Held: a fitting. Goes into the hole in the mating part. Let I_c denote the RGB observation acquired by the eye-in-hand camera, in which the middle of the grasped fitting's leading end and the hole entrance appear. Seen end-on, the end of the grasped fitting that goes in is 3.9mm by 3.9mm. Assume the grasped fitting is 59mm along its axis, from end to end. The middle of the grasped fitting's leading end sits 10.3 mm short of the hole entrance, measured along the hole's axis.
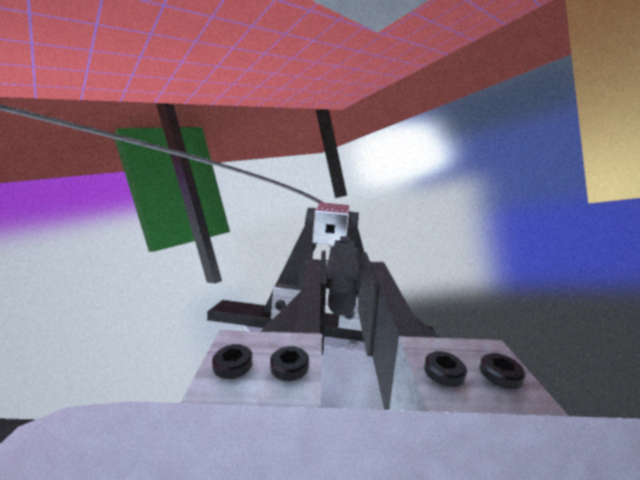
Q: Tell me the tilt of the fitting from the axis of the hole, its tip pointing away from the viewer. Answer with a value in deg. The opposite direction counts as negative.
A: 1.0

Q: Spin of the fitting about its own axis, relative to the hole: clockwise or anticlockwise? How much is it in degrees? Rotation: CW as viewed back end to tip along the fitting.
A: Can't tell exactly from this view: somewhere between 13.0° clockwise and 18.0° anticlockwise. A closer look or another angle would help.

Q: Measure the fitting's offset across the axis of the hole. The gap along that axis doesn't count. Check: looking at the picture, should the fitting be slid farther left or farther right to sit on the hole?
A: Farther left

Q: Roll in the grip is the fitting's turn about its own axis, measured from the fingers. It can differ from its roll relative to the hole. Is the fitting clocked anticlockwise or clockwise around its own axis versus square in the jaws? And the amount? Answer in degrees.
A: Can't tell exactly from this view: somewhere between 12.0° clockwise and 19.0° anticlockwise. A closer look or another angle would help.

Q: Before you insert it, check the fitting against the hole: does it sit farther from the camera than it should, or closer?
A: Farther

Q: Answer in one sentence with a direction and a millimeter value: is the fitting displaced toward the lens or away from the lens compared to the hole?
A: It is displaced 1 mm away from the lens.
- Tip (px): (344, 240)
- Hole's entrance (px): (330, 228)
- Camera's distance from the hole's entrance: 14.6 cm
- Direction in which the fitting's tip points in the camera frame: [0.09, -0.28, 0.96]
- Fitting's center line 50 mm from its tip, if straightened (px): (338, 290)
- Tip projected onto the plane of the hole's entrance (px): (345, 233)
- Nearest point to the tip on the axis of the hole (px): (328, 234)
